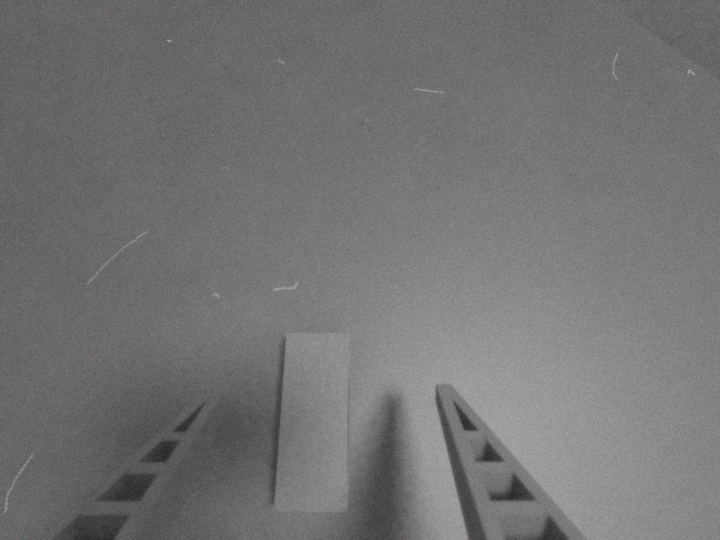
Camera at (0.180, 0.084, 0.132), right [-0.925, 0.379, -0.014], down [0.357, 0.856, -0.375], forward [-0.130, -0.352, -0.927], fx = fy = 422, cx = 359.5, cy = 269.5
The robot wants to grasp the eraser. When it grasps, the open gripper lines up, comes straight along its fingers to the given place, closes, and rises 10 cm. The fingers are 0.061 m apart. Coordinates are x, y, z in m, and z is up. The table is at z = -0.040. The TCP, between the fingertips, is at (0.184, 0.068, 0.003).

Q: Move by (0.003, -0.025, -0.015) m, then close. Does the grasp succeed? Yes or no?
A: No

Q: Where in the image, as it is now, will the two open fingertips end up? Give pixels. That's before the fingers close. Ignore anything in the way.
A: (214, 333) and (389, 332)

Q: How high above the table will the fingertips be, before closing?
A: 0.028 m

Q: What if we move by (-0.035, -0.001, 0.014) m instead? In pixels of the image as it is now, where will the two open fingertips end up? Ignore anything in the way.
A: (335, 333) and (557, 332)

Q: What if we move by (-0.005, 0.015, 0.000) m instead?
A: (258, 436) and (473, 435)

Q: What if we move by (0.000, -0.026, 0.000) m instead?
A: (207, 314) and (399, 313)

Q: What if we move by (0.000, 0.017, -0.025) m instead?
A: (265, 449) and (446, 448)

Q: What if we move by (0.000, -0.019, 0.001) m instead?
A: (211, 333) and (408, 332)

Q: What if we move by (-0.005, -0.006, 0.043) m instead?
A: (181, 332) and (475, 330)
